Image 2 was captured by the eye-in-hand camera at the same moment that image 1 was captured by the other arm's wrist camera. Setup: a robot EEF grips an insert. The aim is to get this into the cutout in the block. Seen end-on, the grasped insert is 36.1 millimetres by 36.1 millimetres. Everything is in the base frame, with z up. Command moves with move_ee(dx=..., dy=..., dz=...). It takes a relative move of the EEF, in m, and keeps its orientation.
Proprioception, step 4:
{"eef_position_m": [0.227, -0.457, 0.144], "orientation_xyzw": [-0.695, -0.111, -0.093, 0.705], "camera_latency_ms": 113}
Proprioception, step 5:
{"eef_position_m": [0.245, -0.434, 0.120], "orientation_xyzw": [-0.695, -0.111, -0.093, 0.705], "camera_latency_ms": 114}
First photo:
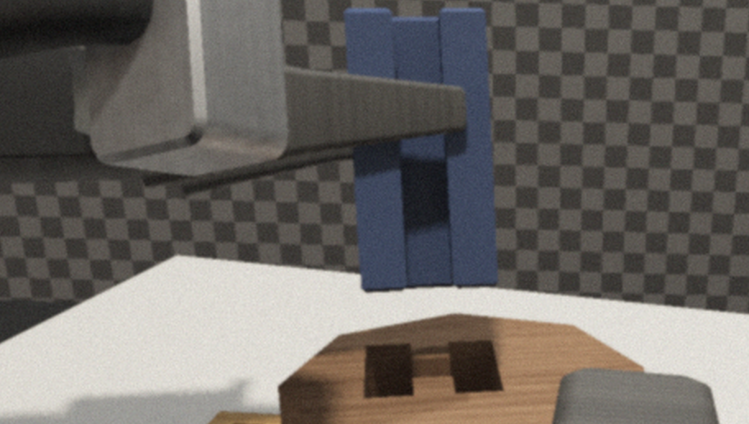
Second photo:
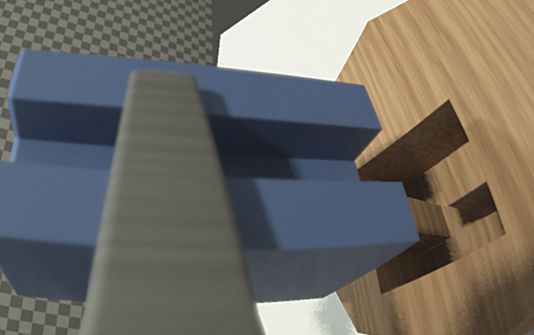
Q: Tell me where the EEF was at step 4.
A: [0.227, -0.457, 0.144]
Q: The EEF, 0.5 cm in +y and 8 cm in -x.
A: move_ee(dx=-0.080, dy=0.005, dz=0.000)
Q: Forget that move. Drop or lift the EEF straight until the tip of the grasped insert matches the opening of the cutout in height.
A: move_ee(dx=0.000, dy=0.000, dz=-0.022)
